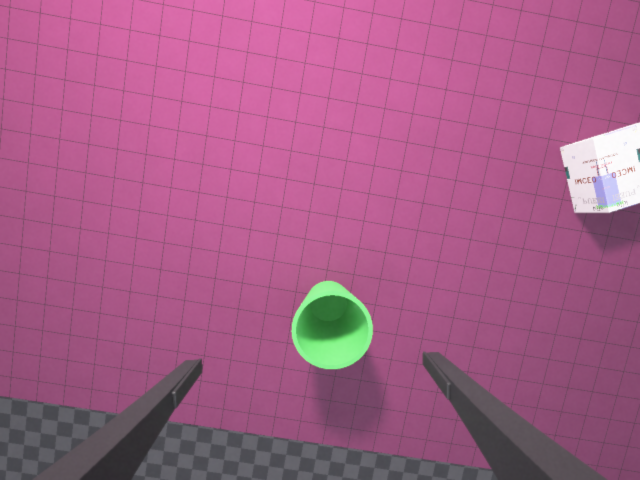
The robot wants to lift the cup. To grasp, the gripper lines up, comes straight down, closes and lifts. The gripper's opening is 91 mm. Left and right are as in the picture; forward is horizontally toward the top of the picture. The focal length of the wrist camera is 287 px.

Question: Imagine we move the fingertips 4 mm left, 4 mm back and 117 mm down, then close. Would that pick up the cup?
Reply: No.

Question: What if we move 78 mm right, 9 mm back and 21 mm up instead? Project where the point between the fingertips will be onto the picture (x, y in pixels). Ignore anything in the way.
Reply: (537, 416)

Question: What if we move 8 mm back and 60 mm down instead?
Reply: (313, 324)

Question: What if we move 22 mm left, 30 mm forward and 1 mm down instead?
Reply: (259, 291)

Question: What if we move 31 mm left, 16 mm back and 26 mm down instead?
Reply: (253, 365)
